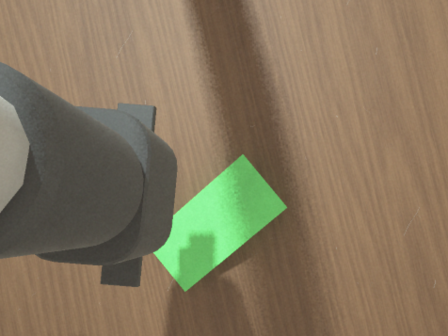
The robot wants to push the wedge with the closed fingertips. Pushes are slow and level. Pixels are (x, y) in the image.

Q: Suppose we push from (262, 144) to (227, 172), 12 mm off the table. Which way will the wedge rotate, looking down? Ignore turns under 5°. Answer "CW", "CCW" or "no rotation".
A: CCW
